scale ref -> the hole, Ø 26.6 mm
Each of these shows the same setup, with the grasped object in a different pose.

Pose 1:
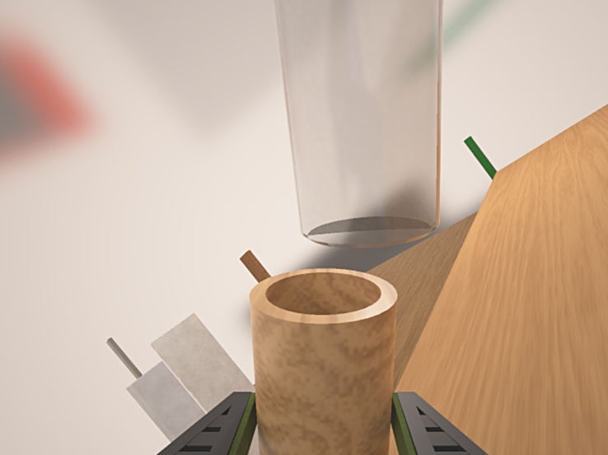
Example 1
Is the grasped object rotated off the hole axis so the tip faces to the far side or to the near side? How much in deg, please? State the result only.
far side, 4.1 degrees
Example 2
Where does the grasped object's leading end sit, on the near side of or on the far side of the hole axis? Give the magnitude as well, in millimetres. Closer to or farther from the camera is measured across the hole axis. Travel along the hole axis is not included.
near side, 12.0 mm
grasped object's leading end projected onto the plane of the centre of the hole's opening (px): (365, 313)

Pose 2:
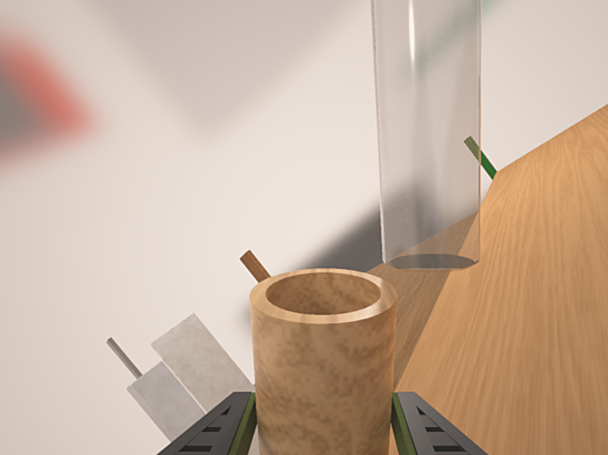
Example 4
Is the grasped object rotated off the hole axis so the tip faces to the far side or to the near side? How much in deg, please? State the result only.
near side, 2.5 degrees
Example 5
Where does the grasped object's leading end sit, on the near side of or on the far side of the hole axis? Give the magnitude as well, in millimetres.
far side, 16.6 mm
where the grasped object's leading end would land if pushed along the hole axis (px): (428, 273)

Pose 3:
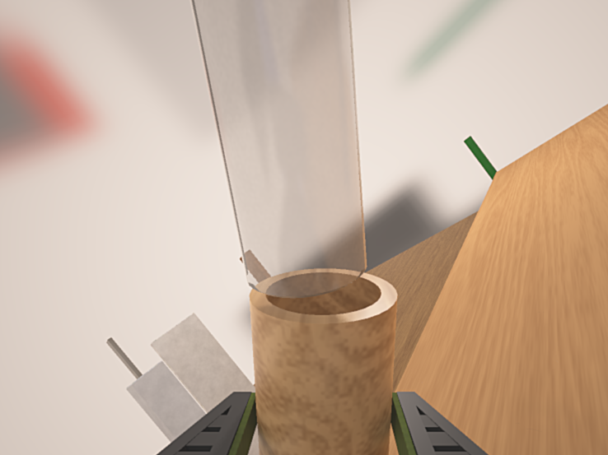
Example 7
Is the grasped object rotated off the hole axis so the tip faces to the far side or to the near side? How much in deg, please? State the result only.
far side, 5.5 degrees
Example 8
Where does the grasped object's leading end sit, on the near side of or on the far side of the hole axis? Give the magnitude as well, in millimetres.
near side, 6.5 mm
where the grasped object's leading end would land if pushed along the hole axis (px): (308, 301)

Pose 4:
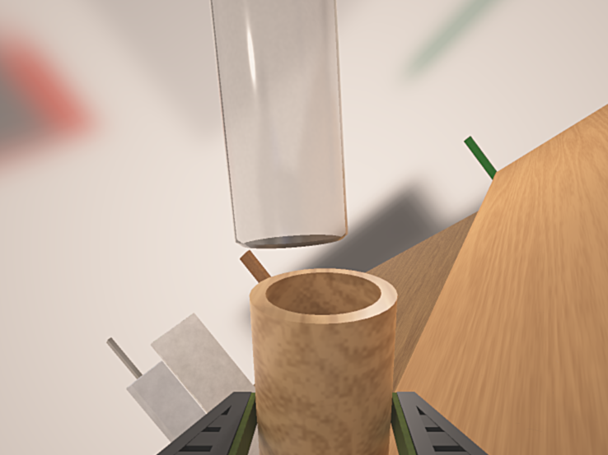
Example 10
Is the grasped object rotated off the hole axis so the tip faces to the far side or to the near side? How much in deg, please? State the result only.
near side, 4.9 degrees
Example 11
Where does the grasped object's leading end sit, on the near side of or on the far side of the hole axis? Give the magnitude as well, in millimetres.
near side, 0.8 mm
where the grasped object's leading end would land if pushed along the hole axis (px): (294, 291)

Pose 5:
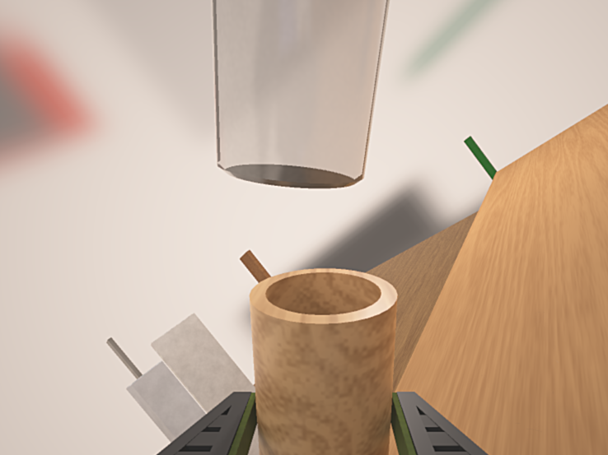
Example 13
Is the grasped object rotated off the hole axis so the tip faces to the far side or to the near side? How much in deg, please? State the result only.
far side, 9.1 degrees
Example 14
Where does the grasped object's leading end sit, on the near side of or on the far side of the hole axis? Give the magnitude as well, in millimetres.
near side, 13.0 mm
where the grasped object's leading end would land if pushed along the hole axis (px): (296, 315)

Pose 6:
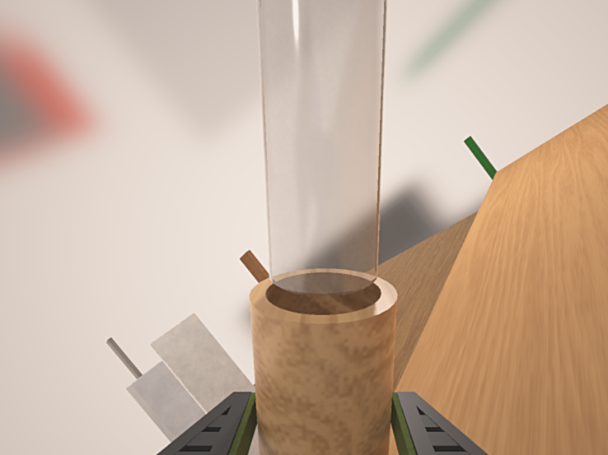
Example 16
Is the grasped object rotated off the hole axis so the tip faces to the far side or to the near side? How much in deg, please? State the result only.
0.0 degrees
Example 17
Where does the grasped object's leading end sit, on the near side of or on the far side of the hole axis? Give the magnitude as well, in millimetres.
0.0 mm
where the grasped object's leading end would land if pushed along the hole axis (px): (323, 289)

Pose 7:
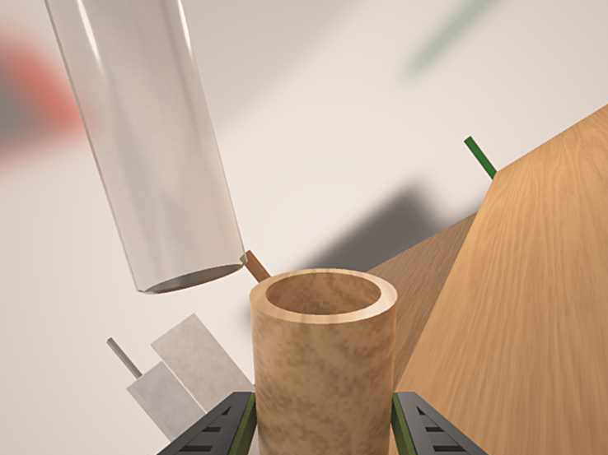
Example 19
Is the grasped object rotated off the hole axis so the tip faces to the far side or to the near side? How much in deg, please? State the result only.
near side, 6.9 degrees
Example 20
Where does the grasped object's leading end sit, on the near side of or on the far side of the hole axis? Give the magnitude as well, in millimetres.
far side, 8.3 mm
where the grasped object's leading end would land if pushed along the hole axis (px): (197, 287)

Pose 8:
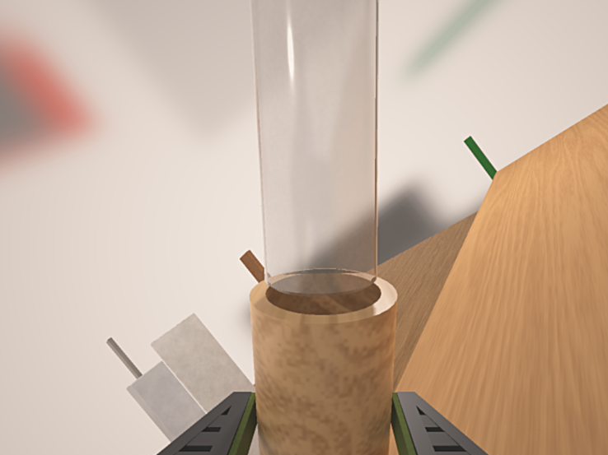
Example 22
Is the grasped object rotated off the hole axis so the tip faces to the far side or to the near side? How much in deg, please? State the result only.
near side, 3.6 degrees
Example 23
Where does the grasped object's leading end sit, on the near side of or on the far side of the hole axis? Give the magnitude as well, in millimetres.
near side, 2.5 mm
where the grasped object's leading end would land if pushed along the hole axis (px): (321, 293)
